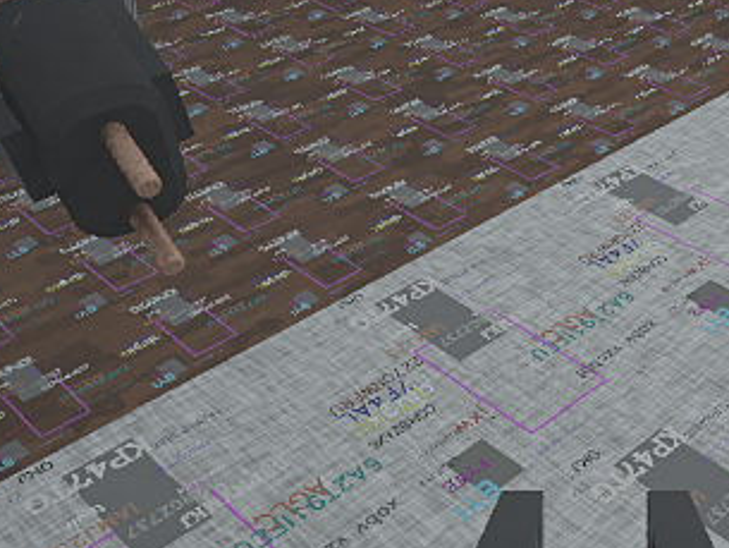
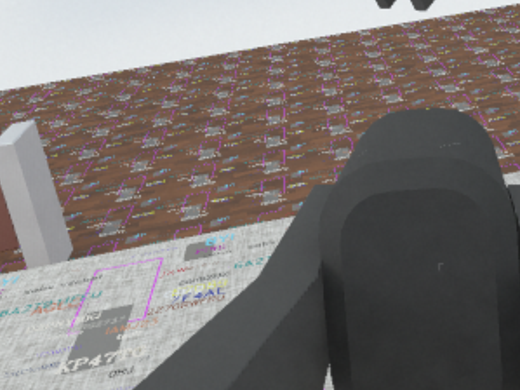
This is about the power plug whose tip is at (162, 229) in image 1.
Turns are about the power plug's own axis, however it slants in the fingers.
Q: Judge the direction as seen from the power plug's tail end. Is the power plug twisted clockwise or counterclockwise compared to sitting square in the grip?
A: Counterclockwise
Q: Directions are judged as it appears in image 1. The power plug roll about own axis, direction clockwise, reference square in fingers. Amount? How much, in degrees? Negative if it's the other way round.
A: 4
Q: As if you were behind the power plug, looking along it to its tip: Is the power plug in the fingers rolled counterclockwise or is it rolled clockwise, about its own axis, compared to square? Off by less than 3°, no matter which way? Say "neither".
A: Counterclockwise
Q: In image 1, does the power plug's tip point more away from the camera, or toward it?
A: Toward
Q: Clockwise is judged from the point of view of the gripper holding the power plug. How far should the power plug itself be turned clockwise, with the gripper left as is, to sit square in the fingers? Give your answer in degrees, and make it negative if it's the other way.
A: 4
